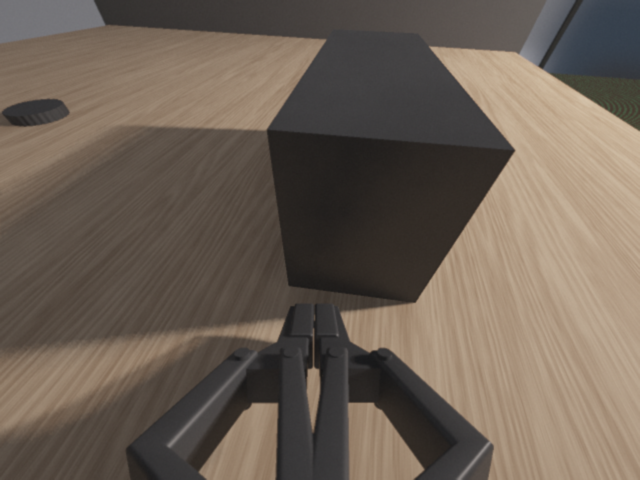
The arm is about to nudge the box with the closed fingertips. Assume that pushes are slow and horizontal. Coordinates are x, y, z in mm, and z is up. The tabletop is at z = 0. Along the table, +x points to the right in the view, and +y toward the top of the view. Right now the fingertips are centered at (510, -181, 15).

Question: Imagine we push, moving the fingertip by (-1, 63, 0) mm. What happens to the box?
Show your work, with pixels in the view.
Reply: The push goes from (314, 317) to (313, 224).
In the view, it goes mostly up.
The center of mass is at (365, 135). Projected to the push's height, it's at (359, 172).
The push's line passes left of the center of mass.
Pushing up, left of the center of mass, turns it clockwise.
Answer: It slides, and turns clockwise by about 5° (seen from above).
